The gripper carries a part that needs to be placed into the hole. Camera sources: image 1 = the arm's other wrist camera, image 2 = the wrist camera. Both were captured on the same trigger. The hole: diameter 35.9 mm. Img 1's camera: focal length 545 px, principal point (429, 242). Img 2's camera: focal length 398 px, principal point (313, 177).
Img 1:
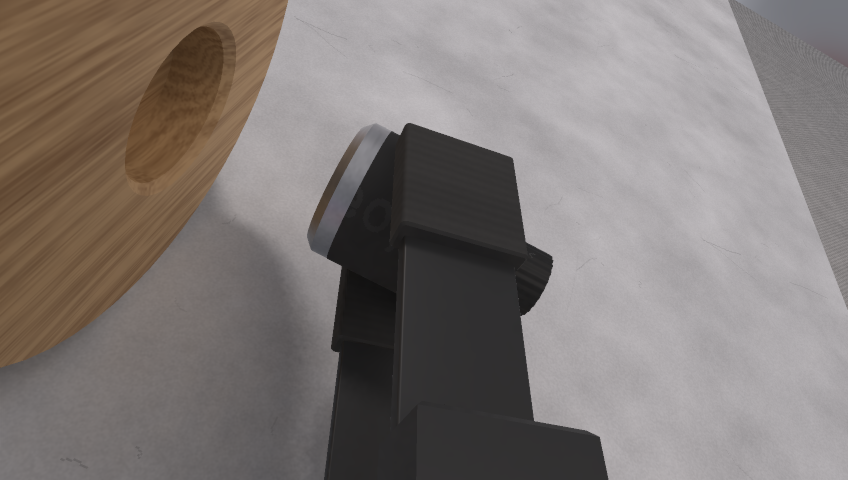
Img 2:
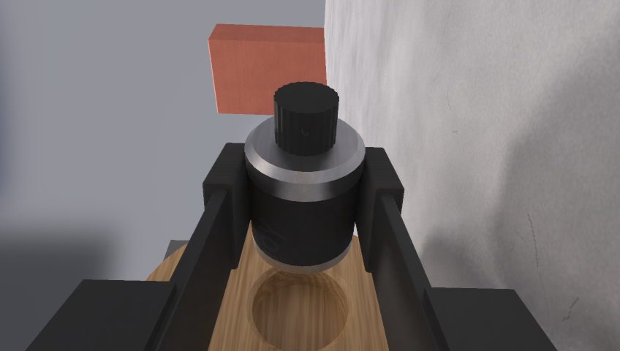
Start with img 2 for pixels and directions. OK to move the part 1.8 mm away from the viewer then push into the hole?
No. That move goes the wrong way. Move the part 1.8 mm toward the viewer. Then slide it straight in.
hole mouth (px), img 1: (186, 112)
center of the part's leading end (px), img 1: (336, 183)
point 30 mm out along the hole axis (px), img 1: (314, 178)
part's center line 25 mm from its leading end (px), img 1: (436, 234)
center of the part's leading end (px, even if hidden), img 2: (302, 237)
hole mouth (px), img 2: (300, 303)
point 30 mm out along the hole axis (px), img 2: (302, 250)
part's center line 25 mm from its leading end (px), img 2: (304, 177)
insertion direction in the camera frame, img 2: [-0.04, 0.77, 0.64]
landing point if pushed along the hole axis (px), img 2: (300, 298)
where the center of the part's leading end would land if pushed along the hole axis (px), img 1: (191, 108)
